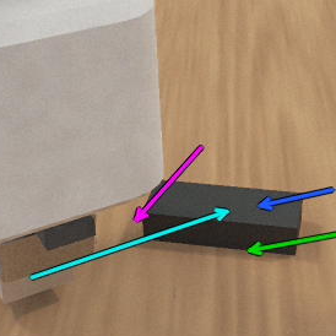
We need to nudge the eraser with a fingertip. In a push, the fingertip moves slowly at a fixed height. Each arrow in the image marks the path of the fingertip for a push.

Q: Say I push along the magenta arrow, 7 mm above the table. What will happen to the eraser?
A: It slides, and turns counterclockwise by about 40° (seen from above).
